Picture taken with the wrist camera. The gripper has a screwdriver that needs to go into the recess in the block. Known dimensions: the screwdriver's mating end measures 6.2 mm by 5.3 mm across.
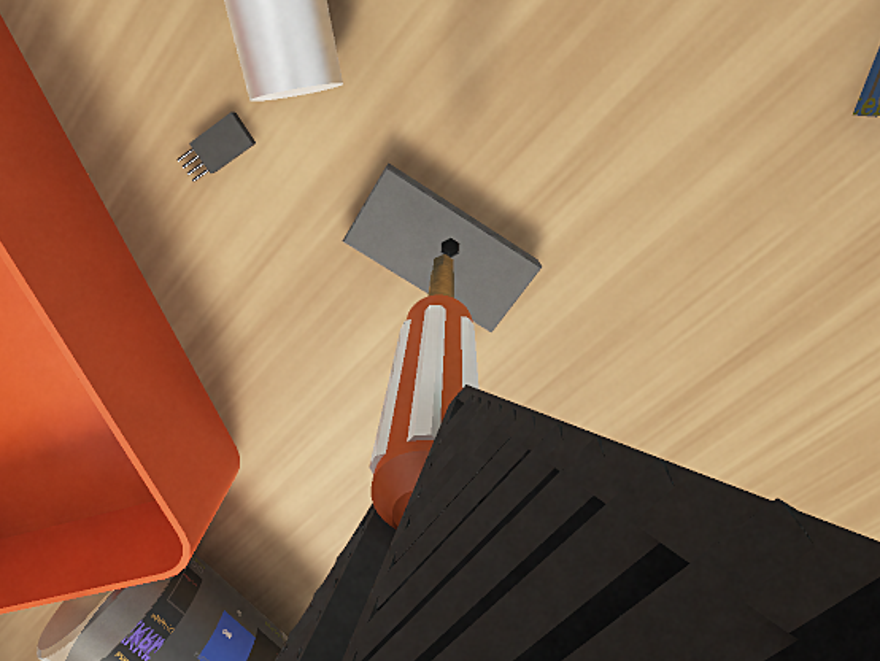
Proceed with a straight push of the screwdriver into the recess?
Not yet. Swing the screwdriver's rear end 2 deg up in the image, pivoting on its leading end. Move the screwdriver 2.3 mm right and 1.6 mm down in the image. Then slide it straight in.
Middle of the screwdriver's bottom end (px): (443, 263)
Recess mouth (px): (450, 247)
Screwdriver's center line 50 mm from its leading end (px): (437, 347)
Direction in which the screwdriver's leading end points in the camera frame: [0.10, -0.41, 0.91]
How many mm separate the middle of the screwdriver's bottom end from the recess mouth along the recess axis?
Hard to tell from nearly end-on: probably 14 to 32 mm. A look from the side would help.
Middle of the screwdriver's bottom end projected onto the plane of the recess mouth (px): (443, 242)
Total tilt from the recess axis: 3 deg
